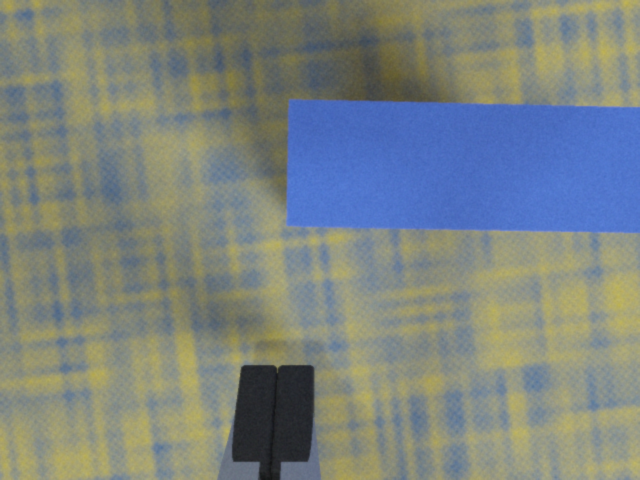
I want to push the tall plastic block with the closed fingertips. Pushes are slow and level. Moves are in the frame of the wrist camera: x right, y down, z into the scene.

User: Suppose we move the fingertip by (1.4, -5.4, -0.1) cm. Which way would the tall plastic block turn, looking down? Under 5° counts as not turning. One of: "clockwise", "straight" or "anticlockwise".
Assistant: clockwise

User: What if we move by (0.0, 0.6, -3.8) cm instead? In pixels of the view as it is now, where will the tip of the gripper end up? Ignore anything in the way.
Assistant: (260, 464)

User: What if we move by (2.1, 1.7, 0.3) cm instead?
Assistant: (359, 431)

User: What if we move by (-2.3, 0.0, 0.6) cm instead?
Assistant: (196, 367)

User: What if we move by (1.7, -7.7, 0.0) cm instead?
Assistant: (345, 80)

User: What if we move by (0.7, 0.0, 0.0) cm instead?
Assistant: (304, 373)
